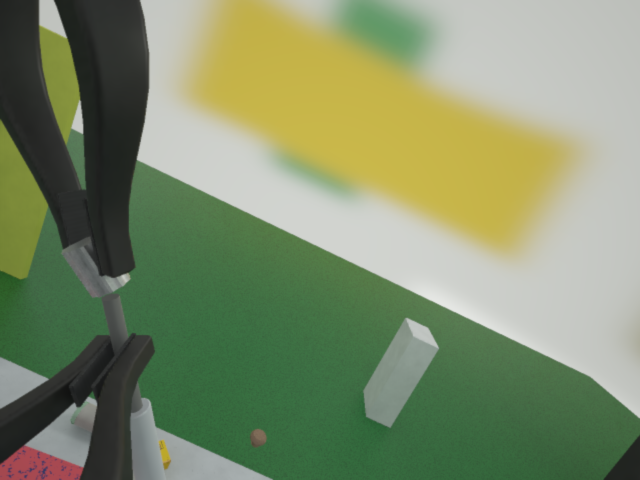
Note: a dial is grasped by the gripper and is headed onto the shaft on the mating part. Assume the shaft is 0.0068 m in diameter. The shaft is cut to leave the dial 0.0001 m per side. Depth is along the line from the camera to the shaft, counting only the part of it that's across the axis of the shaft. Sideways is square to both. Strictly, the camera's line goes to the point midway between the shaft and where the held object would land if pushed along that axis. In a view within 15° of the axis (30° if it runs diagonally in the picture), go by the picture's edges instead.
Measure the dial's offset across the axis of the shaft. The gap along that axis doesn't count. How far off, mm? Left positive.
-1.2 mm
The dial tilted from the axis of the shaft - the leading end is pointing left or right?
Right
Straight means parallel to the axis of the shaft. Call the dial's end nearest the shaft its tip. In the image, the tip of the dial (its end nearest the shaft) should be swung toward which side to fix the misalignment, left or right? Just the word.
left
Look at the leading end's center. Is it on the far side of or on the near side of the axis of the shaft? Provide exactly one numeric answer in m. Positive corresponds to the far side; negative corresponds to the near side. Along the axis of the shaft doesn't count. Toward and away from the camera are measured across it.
0.0049
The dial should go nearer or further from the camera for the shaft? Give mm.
Nearer, 4.9 mm.
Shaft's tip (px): (110, 297)
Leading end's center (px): (111, 286)
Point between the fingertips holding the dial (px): (100, 267)
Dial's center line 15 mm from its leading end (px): (92, 257)
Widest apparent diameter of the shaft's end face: 18 px
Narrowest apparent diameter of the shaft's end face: 6 px
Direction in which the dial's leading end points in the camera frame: [0.30, 0.87, 0.40]
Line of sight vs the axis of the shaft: 66°
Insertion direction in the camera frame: [0.00, 0.94, 0.33]
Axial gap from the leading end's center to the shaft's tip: 0.0028 m
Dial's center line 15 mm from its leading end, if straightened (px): (104, 254)
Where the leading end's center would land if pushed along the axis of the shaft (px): (112, 291)
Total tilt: 18°
